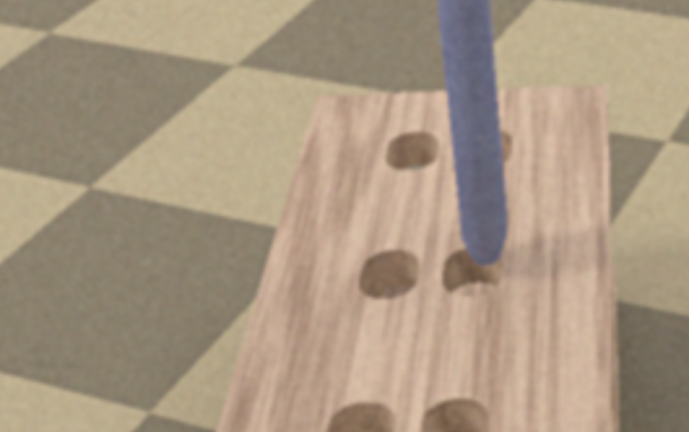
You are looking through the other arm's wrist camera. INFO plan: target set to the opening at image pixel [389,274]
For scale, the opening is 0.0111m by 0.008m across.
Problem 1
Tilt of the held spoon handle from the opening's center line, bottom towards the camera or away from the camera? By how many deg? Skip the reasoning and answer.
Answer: 0°
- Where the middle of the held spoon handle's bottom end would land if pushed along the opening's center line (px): (488, 268)
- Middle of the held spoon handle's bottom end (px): (487, 253)
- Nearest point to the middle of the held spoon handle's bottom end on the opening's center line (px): (387, 259)
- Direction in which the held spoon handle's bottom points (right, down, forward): [0.04, 0.88, 0.48]

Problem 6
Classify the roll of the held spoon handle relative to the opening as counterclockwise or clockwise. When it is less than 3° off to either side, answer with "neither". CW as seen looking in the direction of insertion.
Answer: neither

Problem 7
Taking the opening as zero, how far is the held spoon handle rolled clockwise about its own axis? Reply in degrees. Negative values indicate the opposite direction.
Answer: 0
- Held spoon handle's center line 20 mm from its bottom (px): (475, 125)
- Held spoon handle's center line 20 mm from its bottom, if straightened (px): (475, 125)
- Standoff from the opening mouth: 2 mm
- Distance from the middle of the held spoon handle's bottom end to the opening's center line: 13 mm
